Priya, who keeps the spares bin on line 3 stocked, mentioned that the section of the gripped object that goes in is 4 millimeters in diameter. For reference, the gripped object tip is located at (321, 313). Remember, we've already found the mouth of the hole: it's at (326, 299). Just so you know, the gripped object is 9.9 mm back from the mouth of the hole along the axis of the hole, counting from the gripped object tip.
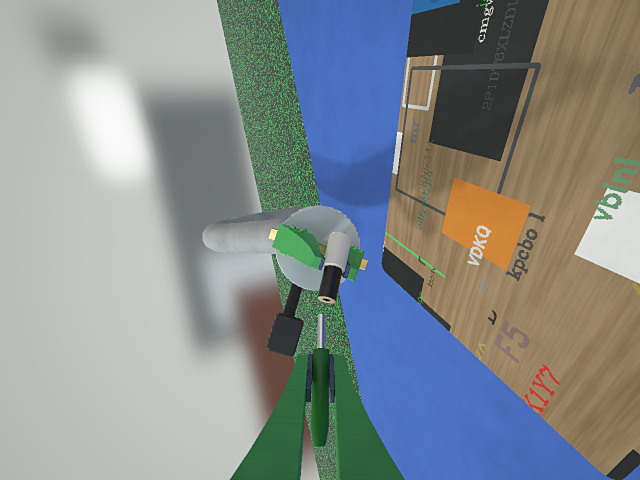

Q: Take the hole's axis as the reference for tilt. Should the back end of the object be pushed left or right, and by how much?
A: Left, 12°
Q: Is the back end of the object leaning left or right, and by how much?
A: Right, 12°
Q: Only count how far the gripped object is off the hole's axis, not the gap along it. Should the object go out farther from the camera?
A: Yes
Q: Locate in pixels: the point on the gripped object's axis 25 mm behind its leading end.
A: (320, 365)
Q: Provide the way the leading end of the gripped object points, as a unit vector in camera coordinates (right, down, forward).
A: [0.02, -0.87, 0.49]
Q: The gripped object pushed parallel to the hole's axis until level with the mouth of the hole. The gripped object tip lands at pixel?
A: (325, 296)
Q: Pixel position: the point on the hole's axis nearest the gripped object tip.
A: (322, 317)
